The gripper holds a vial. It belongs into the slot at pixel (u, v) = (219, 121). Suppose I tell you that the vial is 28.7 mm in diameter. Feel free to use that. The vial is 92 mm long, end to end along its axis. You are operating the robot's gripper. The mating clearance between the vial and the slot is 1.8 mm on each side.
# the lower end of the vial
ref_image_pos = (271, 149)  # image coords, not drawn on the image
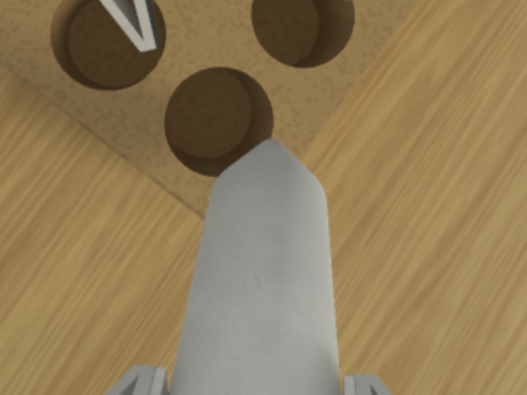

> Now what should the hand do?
Swing the vial's tail end 12° right and 24° up in the image, pivoting on its tip. Move the vial 13.5 mm left and 7.2 mm up in the image. Then push it straight in.
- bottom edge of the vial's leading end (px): (271, 160)
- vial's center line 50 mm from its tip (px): (263, 277)
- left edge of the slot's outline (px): (164, 122)
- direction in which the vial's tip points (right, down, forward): [0.04, -0.38, 0.93]
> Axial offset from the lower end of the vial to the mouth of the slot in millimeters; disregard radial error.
Hard to tell when looking along the axis: roughly 0 to 13 mm. A side view would help.
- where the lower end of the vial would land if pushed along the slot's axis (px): (265, 145)
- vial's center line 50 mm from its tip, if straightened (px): (318, 180)
